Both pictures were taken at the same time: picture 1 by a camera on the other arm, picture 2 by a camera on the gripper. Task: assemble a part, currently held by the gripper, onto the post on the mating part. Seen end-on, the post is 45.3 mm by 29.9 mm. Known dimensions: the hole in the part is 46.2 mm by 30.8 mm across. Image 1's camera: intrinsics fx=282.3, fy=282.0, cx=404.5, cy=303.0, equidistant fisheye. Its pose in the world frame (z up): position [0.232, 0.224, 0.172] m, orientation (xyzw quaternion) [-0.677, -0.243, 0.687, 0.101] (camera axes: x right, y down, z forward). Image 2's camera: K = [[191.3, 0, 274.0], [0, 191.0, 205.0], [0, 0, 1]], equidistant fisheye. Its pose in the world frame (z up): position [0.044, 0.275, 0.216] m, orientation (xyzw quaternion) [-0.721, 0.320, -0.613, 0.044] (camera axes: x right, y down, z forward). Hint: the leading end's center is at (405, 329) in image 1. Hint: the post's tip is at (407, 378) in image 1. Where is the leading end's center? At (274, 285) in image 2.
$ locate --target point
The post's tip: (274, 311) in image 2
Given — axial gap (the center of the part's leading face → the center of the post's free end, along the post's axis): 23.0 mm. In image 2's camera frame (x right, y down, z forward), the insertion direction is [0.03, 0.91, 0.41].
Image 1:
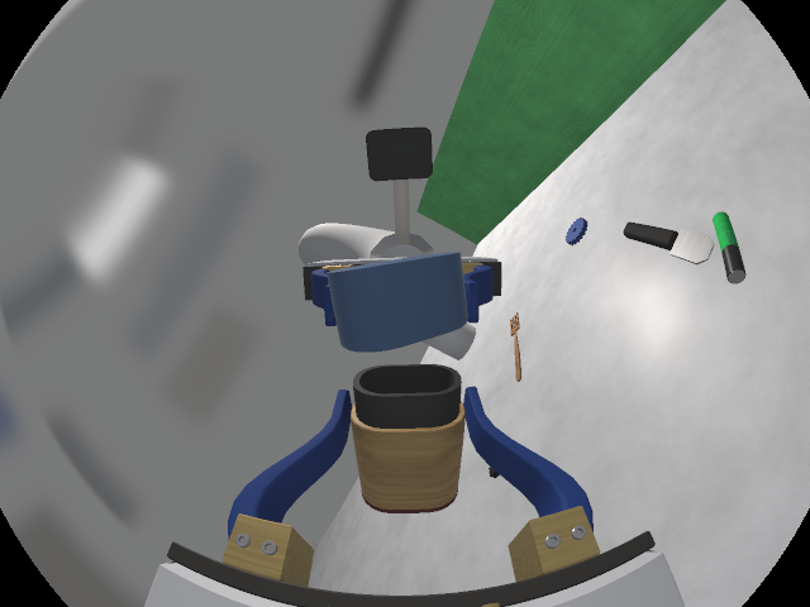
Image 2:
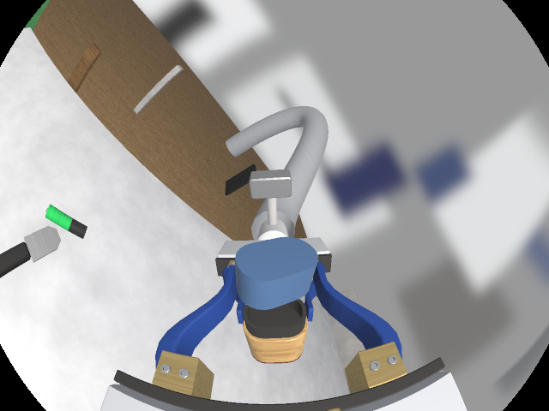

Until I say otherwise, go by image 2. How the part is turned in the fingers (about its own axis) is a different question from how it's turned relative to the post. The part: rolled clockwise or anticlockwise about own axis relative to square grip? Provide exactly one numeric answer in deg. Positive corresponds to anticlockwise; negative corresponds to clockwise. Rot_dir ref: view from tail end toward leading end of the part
26

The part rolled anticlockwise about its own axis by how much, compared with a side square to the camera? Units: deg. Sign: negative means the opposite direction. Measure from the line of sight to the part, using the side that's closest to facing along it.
33

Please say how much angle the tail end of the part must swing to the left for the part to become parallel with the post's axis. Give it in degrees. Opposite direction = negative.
7

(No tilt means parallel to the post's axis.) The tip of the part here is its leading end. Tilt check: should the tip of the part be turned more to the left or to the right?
right

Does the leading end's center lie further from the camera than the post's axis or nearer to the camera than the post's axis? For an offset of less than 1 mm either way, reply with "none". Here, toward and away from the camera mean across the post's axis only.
further

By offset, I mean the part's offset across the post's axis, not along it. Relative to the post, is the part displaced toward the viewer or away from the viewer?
Away from the viewer

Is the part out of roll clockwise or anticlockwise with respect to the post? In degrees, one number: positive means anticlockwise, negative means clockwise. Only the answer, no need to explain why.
26
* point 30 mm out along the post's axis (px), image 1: (405, 308)
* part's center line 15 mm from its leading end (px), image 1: (399, 290)
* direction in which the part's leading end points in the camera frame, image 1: [0.14, 0.97, 0.19]
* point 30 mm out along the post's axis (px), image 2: (273, 284)
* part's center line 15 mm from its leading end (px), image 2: (276, 269)
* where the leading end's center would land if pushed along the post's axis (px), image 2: (275, 305)
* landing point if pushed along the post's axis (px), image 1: (406, 384)

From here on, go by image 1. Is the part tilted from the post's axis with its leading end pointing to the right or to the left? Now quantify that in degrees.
7° right

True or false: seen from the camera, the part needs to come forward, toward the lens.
False
